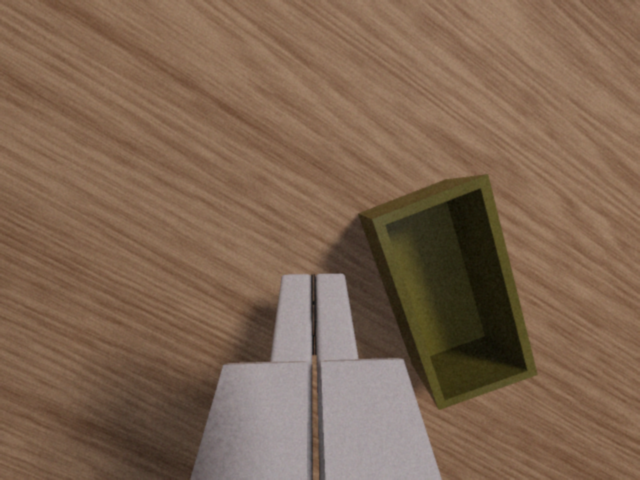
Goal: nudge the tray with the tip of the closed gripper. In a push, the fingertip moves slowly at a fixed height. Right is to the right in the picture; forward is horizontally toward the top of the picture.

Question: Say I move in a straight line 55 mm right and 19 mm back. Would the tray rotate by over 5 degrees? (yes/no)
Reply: yes
